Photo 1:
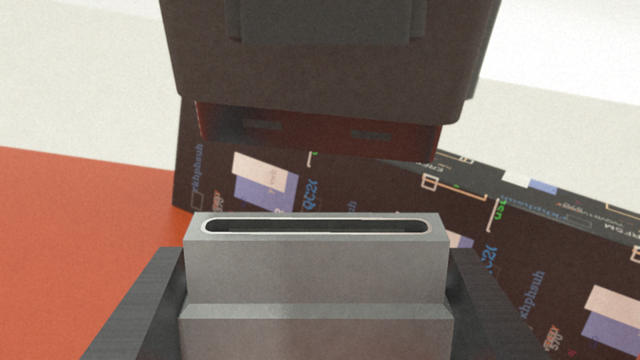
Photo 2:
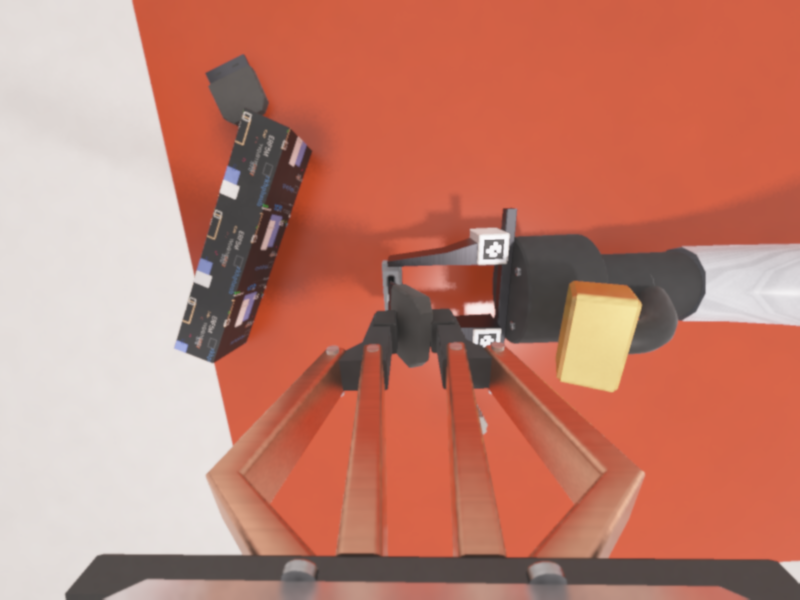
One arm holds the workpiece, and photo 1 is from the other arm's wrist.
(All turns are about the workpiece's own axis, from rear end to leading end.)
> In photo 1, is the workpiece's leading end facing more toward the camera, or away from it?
away
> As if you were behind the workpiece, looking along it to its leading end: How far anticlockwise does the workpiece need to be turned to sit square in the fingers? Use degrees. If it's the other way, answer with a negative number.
6
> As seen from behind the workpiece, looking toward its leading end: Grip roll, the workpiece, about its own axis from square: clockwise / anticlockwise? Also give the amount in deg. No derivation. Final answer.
clockwise, 6°
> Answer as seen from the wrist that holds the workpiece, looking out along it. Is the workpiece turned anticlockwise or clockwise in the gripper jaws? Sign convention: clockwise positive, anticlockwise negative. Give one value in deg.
6
